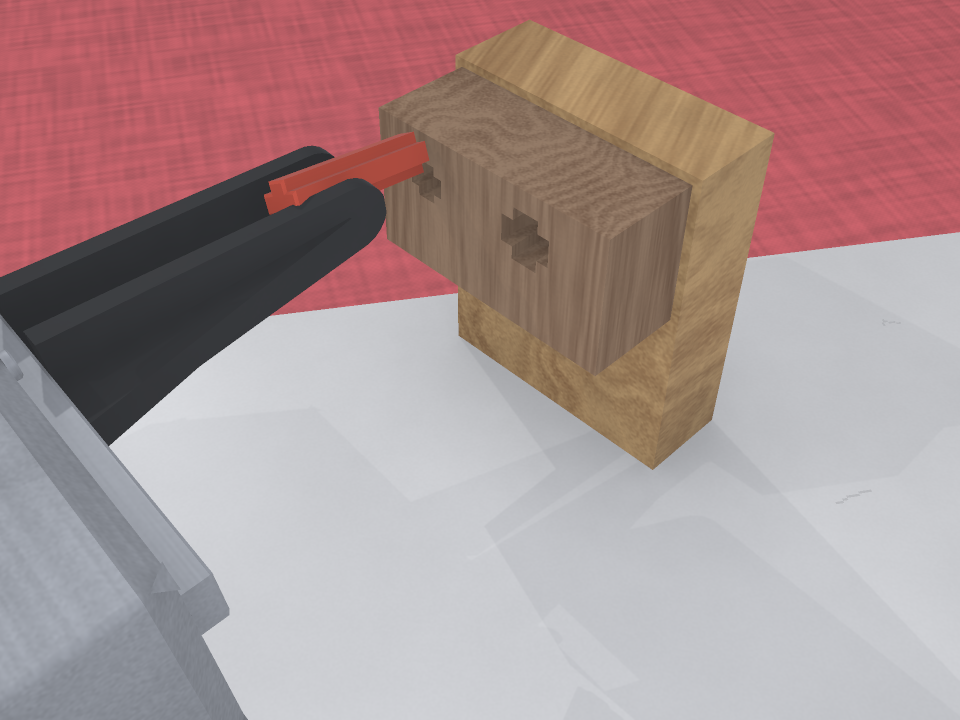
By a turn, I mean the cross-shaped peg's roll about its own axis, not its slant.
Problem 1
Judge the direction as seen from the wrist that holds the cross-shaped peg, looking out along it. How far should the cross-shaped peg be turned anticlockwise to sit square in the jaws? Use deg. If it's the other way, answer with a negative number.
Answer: -29

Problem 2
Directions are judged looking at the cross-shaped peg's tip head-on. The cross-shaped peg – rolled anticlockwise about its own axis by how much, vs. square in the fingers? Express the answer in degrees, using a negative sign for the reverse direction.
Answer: -29

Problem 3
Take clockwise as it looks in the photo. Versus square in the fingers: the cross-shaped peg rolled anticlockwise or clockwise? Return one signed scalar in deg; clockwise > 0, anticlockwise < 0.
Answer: -29
